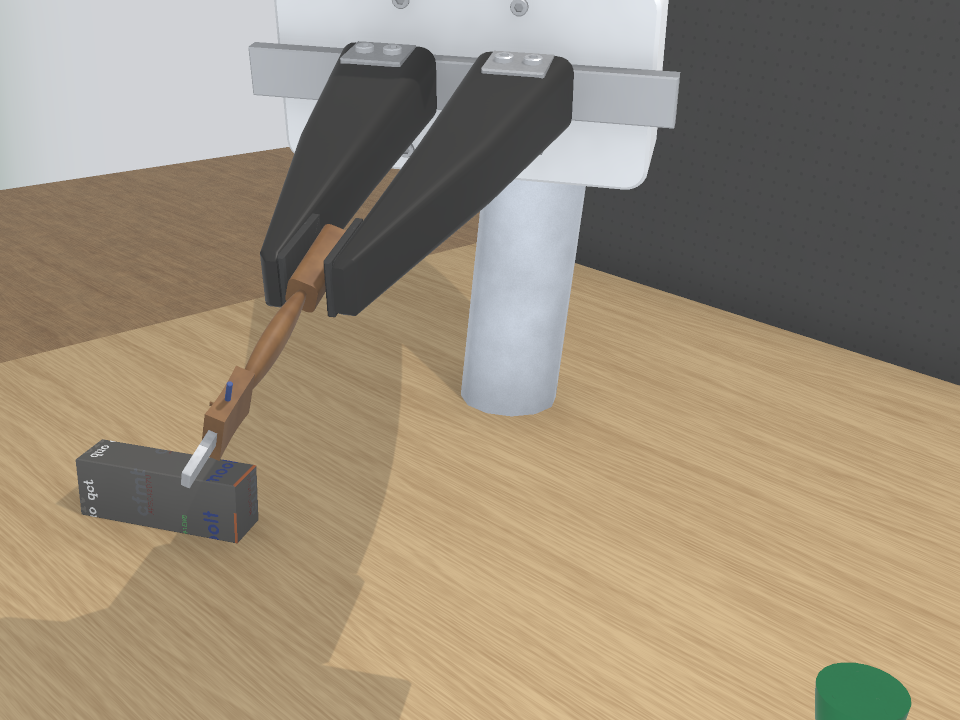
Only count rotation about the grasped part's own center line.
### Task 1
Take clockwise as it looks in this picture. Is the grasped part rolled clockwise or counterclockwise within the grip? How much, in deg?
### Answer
Clockwise, 18°
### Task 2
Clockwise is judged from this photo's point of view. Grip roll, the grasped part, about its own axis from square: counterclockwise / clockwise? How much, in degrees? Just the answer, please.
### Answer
Clockwise, 18°
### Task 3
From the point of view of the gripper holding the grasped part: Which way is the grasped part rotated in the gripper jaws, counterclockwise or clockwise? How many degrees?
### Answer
Counterclockwise, 18°
